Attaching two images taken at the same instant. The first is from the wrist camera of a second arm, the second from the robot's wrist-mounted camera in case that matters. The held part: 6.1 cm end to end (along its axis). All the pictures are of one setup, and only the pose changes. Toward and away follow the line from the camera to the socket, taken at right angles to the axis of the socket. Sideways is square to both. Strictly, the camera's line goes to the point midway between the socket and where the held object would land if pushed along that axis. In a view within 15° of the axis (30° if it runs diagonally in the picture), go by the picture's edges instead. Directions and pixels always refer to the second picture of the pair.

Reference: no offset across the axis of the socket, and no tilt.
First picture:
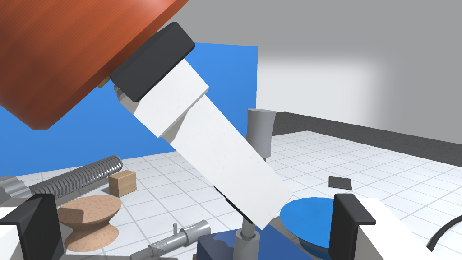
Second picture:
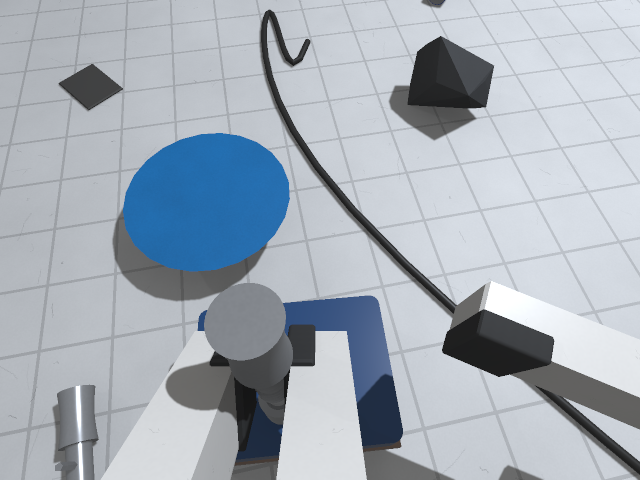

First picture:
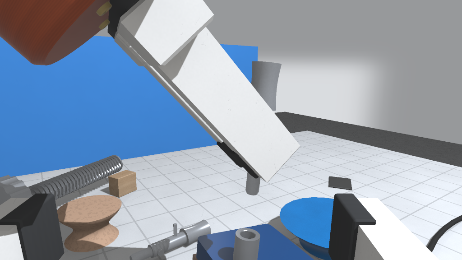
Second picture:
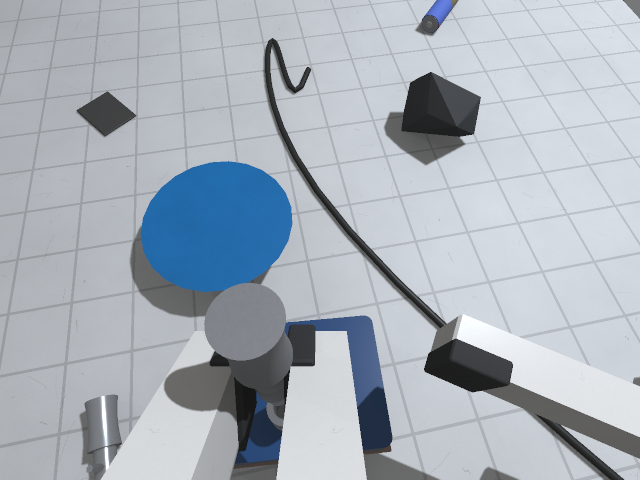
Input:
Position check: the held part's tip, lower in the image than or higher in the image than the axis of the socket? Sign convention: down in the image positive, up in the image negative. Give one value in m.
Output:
0.000
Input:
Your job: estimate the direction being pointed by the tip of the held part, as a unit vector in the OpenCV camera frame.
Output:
[0.00, 0.54, 0.84]
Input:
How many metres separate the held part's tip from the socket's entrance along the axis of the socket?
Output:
0.021 m

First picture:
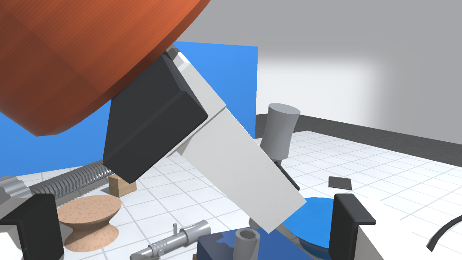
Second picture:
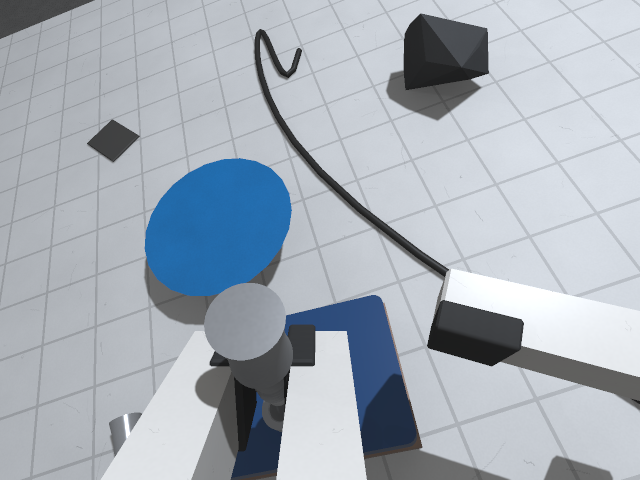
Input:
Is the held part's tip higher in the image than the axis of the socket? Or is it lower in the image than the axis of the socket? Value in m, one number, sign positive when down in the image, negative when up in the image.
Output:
-0.003
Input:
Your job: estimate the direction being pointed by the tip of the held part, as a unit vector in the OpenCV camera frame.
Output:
[0.00, 0.54, 0.84]
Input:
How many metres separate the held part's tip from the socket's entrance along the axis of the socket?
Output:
0.005 m
